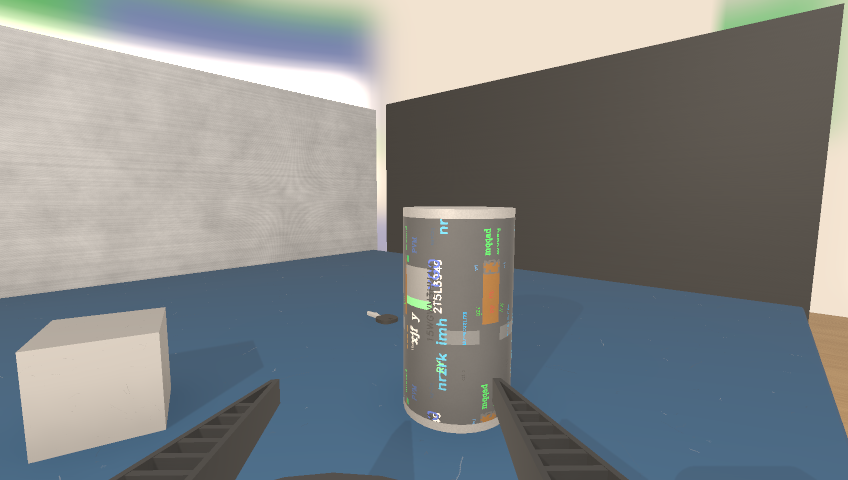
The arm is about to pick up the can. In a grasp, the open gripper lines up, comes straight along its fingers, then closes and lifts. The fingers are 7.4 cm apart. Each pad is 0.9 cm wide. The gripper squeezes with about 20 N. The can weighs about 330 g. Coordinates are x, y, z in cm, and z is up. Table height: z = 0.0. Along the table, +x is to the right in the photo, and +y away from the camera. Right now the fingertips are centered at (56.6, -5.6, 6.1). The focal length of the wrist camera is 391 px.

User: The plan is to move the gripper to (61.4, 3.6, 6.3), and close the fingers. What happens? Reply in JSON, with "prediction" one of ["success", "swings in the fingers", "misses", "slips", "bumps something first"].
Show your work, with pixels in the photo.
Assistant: Open fingertips: (421, 309) and (548, 309)
Their height above the table: 6.3 cm
Way in: a finger hits the can at (421, 308).
Answer: {"prediction": "bumps something first"}
